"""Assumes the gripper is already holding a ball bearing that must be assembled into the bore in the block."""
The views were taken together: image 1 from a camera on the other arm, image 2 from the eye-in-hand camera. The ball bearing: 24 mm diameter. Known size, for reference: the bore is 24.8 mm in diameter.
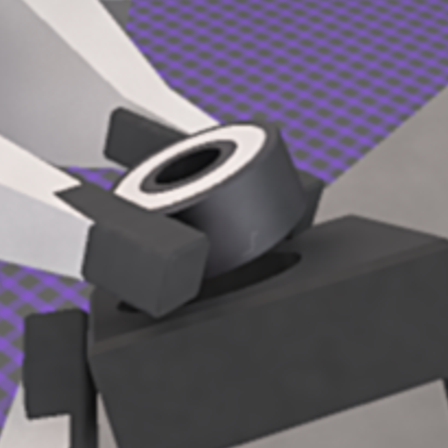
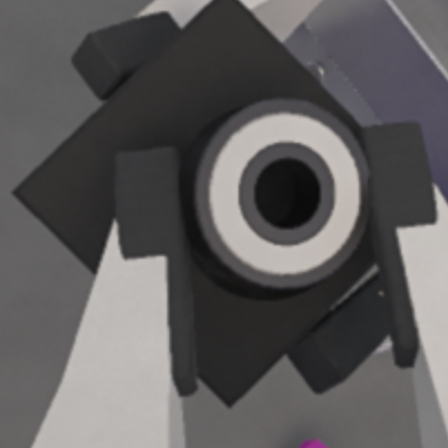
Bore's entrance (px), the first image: (209, 280)
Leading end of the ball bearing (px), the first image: (219, 230)
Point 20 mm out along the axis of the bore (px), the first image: (166, 128)
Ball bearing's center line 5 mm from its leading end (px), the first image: (203, 196)
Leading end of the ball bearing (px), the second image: (263, 192)
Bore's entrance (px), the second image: (267, 213)
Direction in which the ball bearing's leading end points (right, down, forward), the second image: [-0.39, 0.03, 0.92]
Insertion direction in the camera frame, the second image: [-0.08, -0.01, 1.00]
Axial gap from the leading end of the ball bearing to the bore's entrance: 6.1 mm
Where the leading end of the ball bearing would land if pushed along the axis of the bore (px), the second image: (262, 190)
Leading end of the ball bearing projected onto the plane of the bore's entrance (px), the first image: (232, 276)
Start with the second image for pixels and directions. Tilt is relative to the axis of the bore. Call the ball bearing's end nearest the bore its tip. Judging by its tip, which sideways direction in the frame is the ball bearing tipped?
Left
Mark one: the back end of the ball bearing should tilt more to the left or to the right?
left
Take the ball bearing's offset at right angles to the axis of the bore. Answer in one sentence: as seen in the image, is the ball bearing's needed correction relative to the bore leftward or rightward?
Its needed correction is rightward.
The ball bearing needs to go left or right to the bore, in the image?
Right
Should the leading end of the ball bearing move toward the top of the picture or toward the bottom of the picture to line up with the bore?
Down
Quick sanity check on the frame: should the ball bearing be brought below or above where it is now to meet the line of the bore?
Below
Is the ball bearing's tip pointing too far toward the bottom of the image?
Yes
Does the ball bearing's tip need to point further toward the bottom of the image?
No
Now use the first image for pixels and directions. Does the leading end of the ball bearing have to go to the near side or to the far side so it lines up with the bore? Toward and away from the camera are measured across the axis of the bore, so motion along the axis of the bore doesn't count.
Far side
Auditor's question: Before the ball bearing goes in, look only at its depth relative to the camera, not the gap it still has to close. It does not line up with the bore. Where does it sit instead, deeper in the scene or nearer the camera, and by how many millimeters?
Nearer the camera, 1.5 mm
